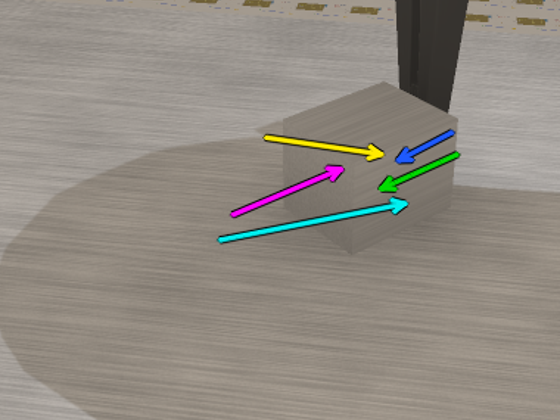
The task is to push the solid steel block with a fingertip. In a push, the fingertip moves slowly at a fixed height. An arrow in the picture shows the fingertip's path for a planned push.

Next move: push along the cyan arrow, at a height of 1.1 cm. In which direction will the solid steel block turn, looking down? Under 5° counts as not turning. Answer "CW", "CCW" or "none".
CCW
